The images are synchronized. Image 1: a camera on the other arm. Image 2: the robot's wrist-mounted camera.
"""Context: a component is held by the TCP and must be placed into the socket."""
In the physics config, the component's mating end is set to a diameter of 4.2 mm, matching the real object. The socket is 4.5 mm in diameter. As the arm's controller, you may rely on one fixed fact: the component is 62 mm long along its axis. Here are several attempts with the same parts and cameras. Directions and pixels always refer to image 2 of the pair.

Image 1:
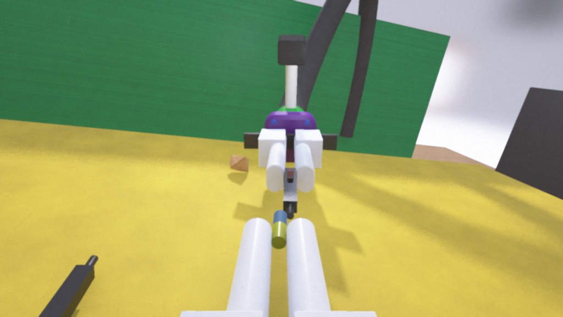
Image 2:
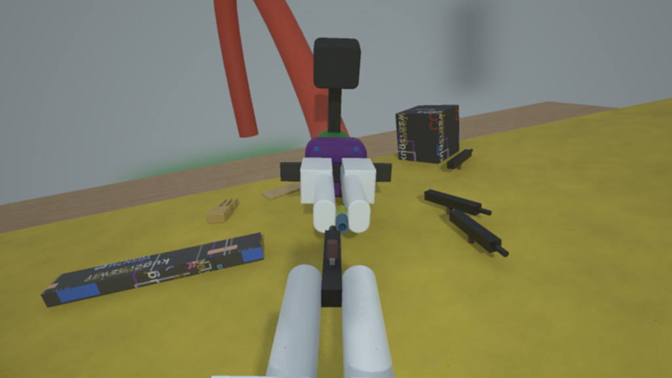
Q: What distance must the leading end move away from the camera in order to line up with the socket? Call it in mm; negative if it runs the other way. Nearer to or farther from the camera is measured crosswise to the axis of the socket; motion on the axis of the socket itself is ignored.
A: -0.4

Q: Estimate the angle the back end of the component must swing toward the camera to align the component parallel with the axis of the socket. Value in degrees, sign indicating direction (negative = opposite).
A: 0
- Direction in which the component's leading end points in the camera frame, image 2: [0.00, -0.33, 0.95]

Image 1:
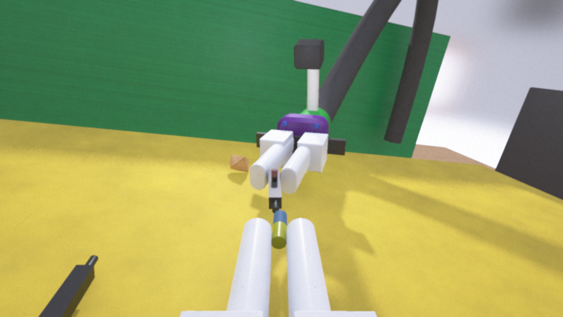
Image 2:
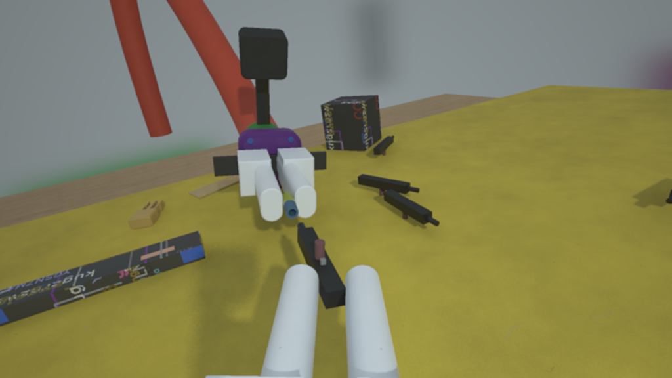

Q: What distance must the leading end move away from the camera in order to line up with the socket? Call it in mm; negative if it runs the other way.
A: -4.0

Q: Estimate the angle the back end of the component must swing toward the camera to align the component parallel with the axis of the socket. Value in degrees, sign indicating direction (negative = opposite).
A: 4
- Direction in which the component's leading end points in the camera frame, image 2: [-0.31, -0.37, 0.88]

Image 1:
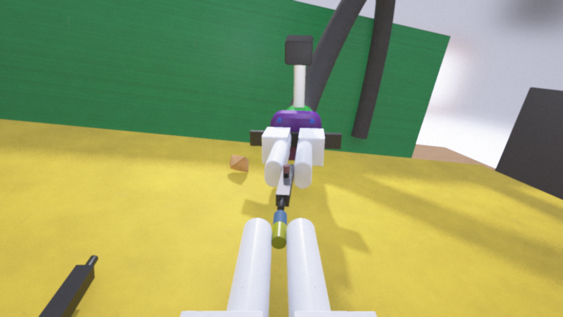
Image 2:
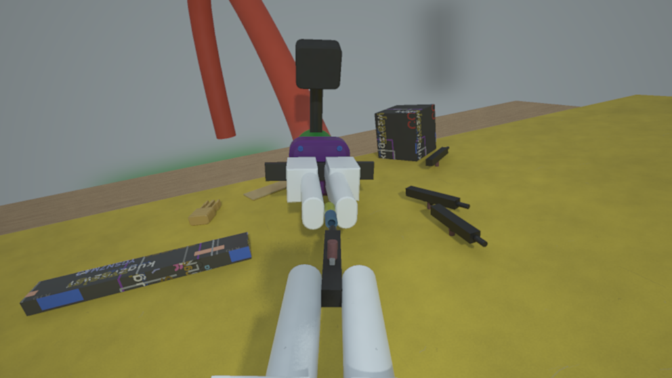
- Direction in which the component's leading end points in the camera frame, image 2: [0.00, -0.33, 0.95]

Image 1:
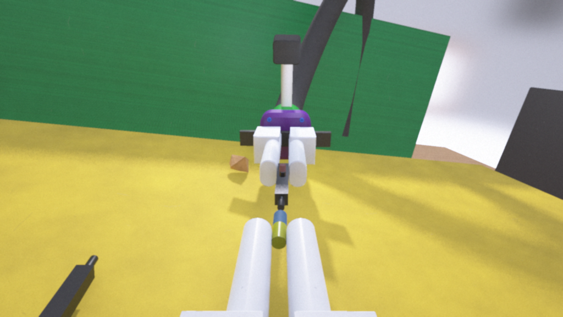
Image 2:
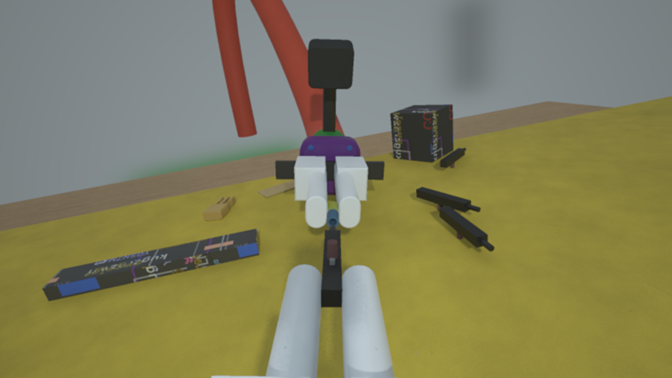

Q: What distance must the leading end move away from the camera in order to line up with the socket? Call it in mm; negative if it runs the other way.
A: 0.0

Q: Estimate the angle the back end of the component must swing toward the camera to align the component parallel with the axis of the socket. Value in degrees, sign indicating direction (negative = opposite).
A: 0
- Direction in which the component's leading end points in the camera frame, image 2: [0.00, -0.33, 0.95]

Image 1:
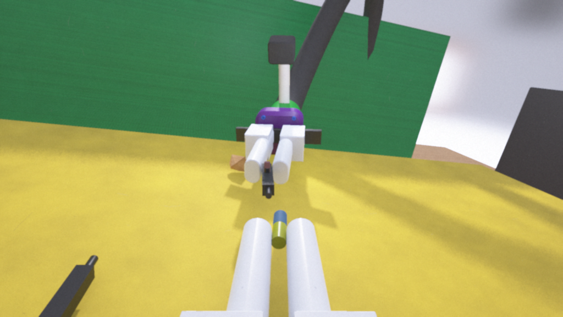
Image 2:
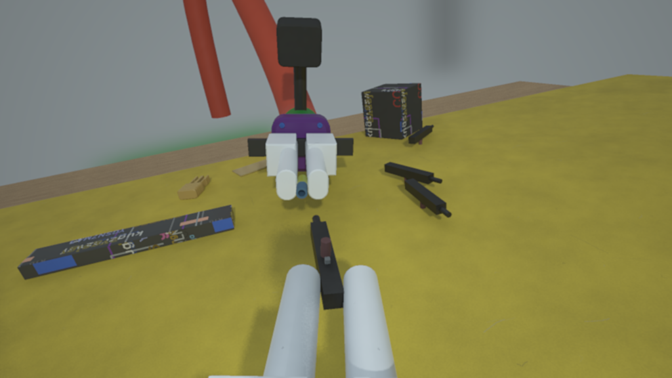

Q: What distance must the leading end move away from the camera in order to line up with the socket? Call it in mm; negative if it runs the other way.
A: -2.6

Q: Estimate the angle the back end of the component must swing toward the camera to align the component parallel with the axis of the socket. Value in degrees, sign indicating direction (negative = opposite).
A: 4
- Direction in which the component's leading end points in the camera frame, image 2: [-0.16, -0.44, 0.88]
